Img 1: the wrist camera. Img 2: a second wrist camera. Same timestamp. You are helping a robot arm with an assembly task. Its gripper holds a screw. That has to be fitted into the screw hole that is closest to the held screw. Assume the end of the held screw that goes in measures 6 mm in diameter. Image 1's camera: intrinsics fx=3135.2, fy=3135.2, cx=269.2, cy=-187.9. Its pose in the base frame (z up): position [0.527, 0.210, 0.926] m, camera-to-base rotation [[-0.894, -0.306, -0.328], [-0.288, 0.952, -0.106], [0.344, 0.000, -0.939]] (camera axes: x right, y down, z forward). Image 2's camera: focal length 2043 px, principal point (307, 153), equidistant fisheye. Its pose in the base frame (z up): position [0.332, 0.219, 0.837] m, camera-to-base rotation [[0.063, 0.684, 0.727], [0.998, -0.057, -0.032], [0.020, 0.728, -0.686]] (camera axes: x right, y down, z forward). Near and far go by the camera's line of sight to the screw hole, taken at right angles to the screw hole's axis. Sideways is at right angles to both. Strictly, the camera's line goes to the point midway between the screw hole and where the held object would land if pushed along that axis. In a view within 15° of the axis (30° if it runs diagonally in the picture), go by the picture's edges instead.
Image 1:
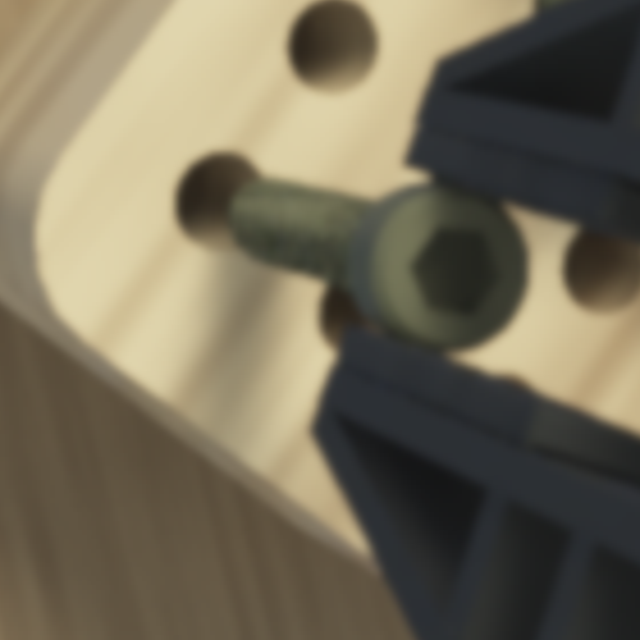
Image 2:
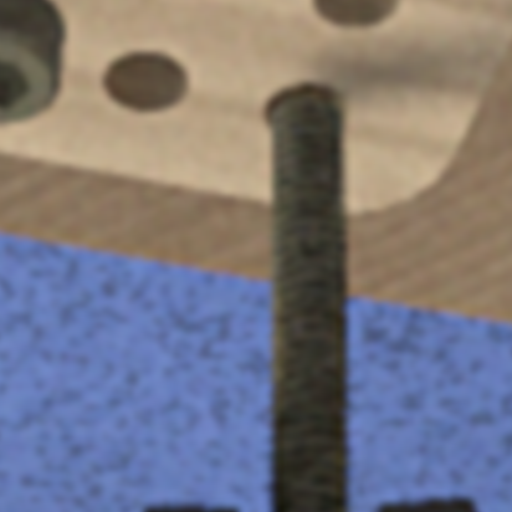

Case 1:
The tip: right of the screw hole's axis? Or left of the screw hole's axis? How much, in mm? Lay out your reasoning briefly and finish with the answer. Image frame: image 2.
Tip at (308, 115), screw hole at (306, 113)
Gap along the axis ≈ 2.8 mm
Pushed straight in, it lands at (307, 90)
Its miss has a component of 1.4 px right
Scale that way ≈ 12.32 px/mm
Offset = 1.4 / 12.32 = 0.1 mm
=> Right, 0.1 mm
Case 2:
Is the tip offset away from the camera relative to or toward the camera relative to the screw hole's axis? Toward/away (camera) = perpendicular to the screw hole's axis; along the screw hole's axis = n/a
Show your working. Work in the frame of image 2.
Image 2: tip at (308, 115), screw hole at (306, 113)
Image 1: tip at (268, 219), screw hole at (221, 201)
Let g be the gap along the axis, d the offset away from image 2's camera, and s the offset to the right in image 2
s ≈ 0.1 mm
In image 2 it looks 0.2 mm out along the axis: 0.71 g + 0.7 d = 0.2
In image 1 it looks 3.4 mm out along the axis: 0.35 g - 0.94 d = 3.4
Solving: g = 2.8 mm, d = -2.6 mm
=> Toward
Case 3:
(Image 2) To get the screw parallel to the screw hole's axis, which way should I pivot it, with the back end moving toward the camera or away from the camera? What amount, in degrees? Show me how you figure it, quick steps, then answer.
Tip at (308, 115)
30 mm back along its center line: (309, 449)
If it were straight, that would be at (316, 422)
The difference has a component of 29.6 px away from the camera
At about 8.15 px/mm, that's 29.6 / 8.15 = 3.6 mm
Its back end leans asin(3.6 / 30) = 7° that way, so its tip points toward the camera
=> Toward, 7°
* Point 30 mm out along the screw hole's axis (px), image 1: (385, 259)
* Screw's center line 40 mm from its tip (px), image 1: (439, 266)
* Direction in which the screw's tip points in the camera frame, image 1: [-0.24, 0.06, 0.97]
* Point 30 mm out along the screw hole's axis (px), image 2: (314, 411)
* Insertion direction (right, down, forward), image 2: [-0.02, -0.73, 0.69]
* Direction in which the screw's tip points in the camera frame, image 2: [0.00, -0.81, 0.59]
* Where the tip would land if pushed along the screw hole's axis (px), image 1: (254, 214)
